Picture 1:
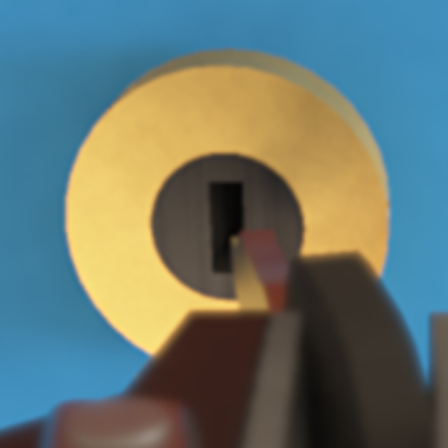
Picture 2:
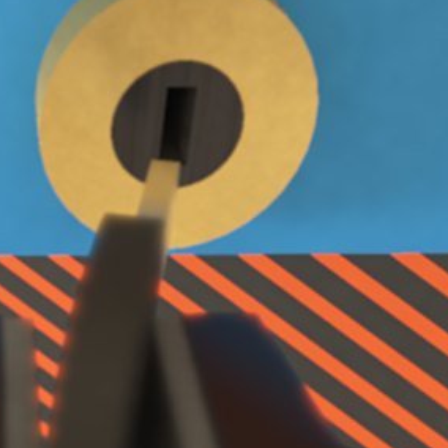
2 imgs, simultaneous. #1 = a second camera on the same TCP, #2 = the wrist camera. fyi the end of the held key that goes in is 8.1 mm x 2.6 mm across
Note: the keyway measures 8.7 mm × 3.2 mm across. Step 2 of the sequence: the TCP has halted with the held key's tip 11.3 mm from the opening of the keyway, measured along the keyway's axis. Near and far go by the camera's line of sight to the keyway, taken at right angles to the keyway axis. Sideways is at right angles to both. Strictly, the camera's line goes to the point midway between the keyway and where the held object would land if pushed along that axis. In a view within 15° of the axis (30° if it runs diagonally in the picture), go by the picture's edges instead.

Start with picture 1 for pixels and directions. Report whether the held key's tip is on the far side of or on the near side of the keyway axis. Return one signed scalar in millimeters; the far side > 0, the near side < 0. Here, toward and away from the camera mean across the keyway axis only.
-2.3

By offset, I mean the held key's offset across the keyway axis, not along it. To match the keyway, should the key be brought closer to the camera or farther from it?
Farther

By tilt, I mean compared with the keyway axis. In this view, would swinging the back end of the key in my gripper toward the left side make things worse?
No

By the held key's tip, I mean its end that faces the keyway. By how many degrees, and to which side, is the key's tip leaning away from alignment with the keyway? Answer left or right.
14 degrees, left
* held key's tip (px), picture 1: [246, 250]
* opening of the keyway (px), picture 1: [227, 228]
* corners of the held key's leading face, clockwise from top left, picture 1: [230, 238], [261, 235], [262, 262], [232, 265]
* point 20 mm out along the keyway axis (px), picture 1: [202, 302]
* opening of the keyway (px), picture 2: [177, 127]
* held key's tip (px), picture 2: [163, 189]
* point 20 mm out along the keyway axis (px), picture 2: [210, 219]
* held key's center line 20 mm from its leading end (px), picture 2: [140, 287]
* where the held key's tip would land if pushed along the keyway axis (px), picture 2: [149, 140]
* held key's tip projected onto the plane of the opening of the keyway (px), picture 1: [258, 212]

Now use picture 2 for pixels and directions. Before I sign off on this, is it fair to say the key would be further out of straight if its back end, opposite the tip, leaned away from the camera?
No
